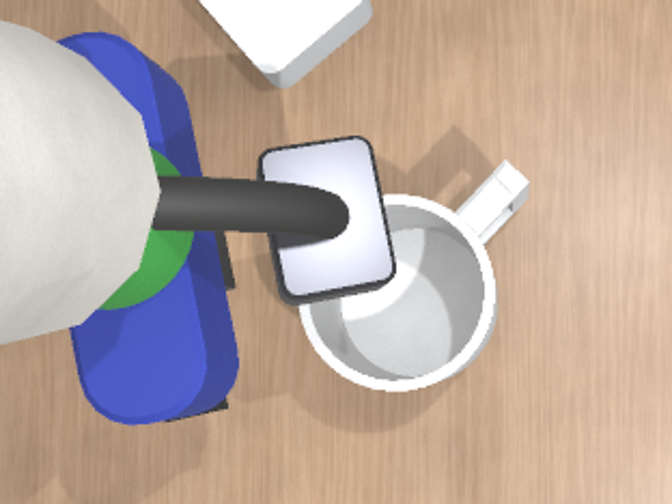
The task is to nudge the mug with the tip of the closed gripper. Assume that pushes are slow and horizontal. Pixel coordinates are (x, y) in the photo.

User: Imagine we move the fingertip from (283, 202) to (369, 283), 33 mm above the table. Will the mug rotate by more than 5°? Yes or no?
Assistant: Yes
